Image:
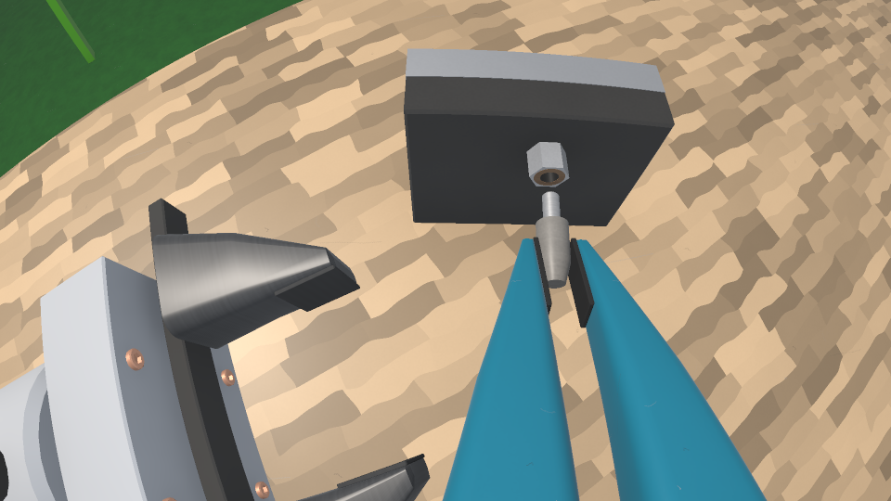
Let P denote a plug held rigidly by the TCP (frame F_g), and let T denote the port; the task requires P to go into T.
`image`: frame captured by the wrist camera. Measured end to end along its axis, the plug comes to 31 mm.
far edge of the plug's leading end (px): (550, 197)

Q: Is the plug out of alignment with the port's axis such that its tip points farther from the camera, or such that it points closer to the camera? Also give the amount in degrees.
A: farther, 3.3°

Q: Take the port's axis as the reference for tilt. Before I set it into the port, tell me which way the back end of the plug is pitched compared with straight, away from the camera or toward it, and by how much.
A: Toward the camera by 3.3°
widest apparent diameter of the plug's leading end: 12 px
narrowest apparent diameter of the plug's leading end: 6 px
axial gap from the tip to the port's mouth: 3.2 mm

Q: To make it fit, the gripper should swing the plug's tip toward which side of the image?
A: Left

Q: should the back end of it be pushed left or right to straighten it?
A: right
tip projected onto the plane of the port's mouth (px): (549, 185)
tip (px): (550, 194)
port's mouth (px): (549, 177)

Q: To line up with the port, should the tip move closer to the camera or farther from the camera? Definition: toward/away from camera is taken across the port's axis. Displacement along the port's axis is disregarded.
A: closer

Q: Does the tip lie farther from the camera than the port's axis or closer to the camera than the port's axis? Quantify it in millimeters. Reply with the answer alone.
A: farther, 5.3 mm
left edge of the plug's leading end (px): (544, 194)
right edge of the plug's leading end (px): (556, 194)
